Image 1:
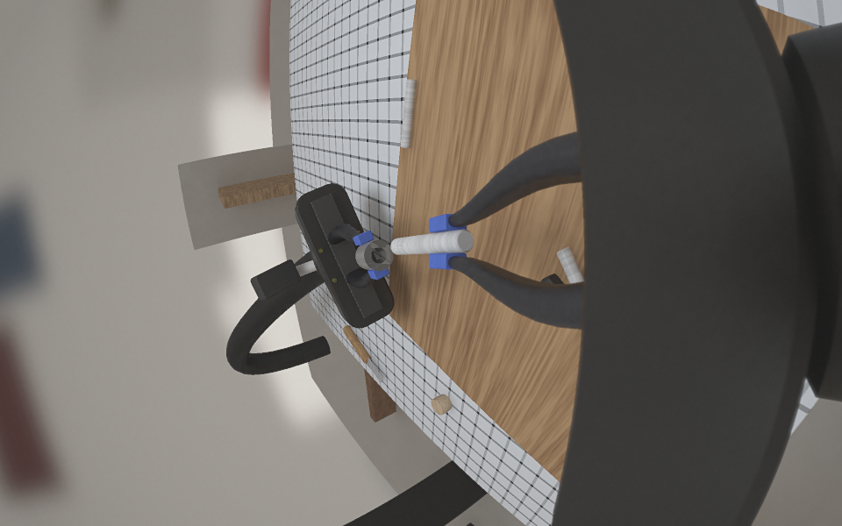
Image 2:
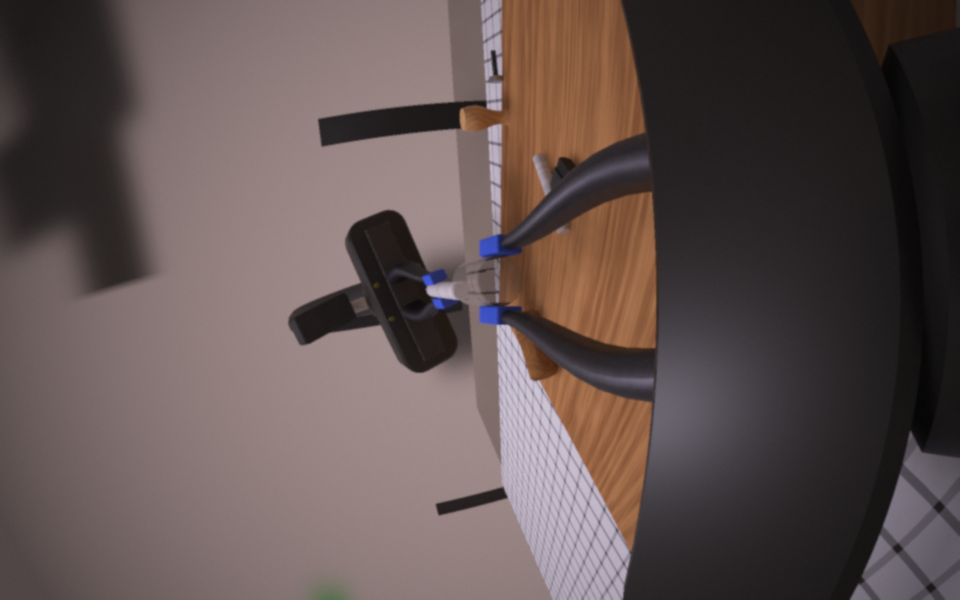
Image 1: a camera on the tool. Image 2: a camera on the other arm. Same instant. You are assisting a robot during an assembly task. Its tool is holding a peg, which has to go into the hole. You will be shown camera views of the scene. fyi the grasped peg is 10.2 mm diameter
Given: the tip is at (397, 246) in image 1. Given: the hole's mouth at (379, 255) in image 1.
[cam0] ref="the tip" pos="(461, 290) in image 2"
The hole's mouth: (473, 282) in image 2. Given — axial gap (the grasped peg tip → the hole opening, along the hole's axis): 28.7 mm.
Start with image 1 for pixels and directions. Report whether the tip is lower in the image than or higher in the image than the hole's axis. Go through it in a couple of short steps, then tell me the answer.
Tip at (397, 246), hole at (379, 255)
Gap along the axis ≈ 28.7 mm
Pushed straight in, it lands at (384, 248)
Its miss has a component of 7.1 px up in the image
Scale that way ≈ 1.45 px/mm
Offset = 7.1 / 1.45 = 4.9 mm
Answer: higher

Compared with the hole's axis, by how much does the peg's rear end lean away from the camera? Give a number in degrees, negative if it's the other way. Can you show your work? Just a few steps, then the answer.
If it were straight, the peg would be seen about 19° from end-on
It's seen about 25° from end-on
Its rear end leans 25 - 19 = 6° farther from the camera, so its tip points closer to the camera
Answer: +6

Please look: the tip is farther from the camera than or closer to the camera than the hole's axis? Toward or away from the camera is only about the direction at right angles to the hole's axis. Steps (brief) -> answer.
Image 1: tip at (397, 246), hole at (379, 255)
Image 2: tip at (461, 290), hole at (473, 282)
Let g be the gap along the axis, d the offset away from image 1's camera, and s the offset downward in image 1
s ≈ -4.9 mm
In image 1 it looks 11.7 mm out along the axis: 0.28 g + 0.96 d + 0.04 s = 11.7
In image 2 it looks 6.9 mm out along the axis: 0.4 g - 0.89 d + 0.23 s = 6.9
Solving: g = 28.9 mm, d = 4.0 mm
Answer: farther
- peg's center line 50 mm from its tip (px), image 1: (441, 242)
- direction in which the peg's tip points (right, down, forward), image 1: [-0.48, -0.01, 0.88]
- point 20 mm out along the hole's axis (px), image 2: (457, 284)
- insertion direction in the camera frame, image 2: [0.42, 0.00, -0.91]
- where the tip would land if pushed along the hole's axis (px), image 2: (483, 289)
